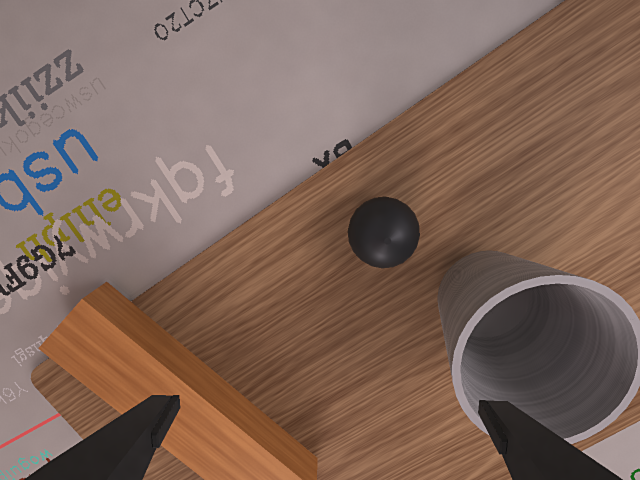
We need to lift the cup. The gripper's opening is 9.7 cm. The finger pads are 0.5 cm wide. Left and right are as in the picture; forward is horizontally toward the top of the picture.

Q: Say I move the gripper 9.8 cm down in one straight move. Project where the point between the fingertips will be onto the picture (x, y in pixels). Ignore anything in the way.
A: [329, 295]

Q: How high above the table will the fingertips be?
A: 2.0 cm

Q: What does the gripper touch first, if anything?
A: The cup
